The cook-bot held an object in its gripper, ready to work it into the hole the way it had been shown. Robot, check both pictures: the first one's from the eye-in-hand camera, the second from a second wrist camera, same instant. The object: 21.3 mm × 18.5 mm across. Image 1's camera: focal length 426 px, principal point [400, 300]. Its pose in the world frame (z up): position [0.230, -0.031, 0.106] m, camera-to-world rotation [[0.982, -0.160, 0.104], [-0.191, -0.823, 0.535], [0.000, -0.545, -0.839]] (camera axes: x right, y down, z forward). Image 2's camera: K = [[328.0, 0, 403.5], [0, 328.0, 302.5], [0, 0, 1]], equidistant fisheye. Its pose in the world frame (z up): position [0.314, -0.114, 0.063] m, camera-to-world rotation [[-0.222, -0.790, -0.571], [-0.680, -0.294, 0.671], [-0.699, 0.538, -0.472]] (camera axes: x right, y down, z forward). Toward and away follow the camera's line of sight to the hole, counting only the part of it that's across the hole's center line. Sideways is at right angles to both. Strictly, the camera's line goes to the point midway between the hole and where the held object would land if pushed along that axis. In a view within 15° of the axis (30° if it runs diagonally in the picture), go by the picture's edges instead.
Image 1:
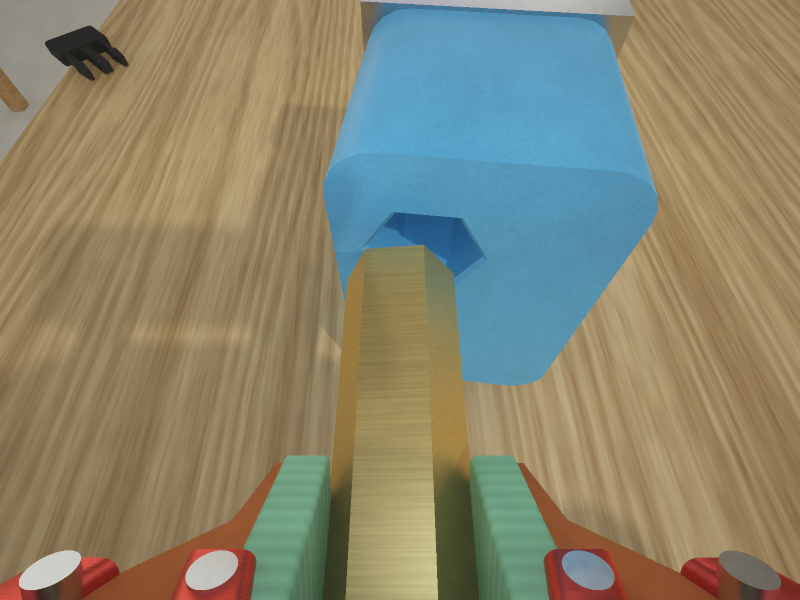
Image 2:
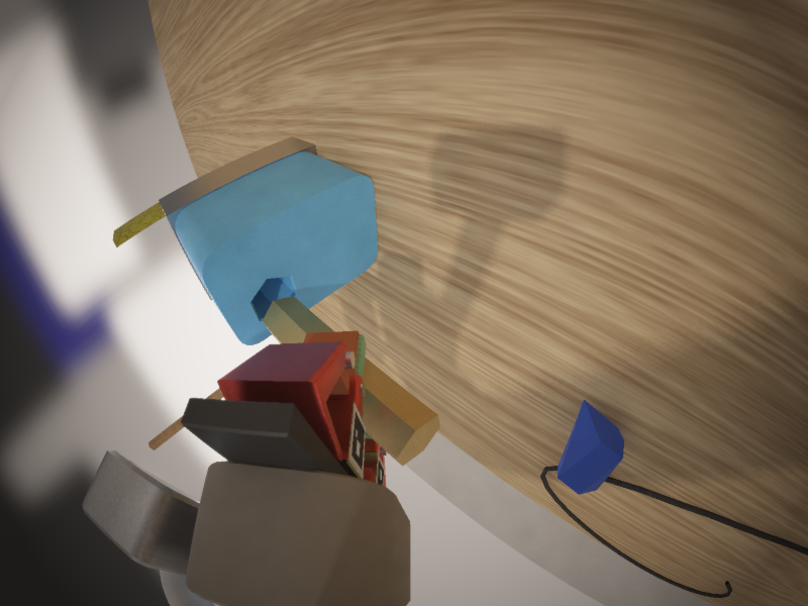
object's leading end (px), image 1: [399, 276]
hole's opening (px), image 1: [423, 254]
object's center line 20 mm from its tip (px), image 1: [399, 369]
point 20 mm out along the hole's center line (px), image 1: [414, 337]
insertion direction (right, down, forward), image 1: [0.12, -0.83, 0.54]
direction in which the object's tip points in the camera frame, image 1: [0.00, -0.84, 0.54]
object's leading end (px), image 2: [282, 315]
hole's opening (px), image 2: [275, 298]
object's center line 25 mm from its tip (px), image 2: [311, 344]
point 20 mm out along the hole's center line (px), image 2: [297, 322]
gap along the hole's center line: 7.8 mm
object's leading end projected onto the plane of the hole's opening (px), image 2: [274, 307]
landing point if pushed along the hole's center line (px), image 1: [404, 246]
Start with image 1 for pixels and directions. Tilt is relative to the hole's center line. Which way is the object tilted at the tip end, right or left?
Left
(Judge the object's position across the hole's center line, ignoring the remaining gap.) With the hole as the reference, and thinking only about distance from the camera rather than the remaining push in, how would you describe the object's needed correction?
Further from the camera
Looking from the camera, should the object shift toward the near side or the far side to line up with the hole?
Far side
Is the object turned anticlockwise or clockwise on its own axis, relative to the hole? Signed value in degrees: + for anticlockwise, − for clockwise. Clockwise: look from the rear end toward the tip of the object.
+6
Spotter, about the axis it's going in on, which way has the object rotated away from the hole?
Counterclockwise
